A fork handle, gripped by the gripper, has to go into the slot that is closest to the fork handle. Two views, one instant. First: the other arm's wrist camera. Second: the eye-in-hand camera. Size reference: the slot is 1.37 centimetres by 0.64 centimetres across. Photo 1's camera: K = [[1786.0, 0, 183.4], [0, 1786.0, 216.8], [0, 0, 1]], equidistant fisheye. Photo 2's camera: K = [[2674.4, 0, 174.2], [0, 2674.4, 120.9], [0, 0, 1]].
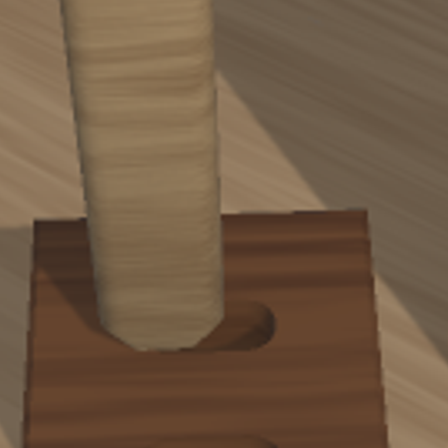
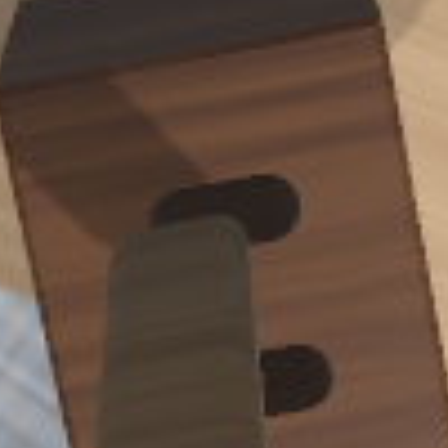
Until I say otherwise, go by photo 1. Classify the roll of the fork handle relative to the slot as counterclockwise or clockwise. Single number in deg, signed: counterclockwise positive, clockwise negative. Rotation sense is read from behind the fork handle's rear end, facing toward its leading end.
2
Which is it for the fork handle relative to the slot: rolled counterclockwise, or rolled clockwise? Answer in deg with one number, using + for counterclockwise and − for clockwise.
2
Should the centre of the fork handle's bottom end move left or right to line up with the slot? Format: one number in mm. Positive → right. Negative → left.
4.4
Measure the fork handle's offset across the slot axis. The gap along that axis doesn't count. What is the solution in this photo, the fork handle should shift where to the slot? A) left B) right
B
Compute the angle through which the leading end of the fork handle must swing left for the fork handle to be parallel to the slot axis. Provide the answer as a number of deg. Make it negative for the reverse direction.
0
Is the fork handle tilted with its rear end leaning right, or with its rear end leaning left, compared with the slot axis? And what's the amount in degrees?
0°
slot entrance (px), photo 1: (207, 326)
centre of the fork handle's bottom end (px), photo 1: (164, 337)
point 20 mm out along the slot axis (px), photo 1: (201, 196)
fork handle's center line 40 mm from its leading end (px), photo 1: (140, 52)
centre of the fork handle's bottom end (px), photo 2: (179, 238)
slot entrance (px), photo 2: (224, 215)
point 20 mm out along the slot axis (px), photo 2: (228, 278)
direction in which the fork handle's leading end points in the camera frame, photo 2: [0.00, -0.22, 0.97]
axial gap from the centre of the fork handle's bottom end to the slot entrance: 0.1 mm
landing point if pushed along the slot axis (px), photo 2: (179, 238)
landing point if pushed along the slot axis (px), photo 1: (164, 337)
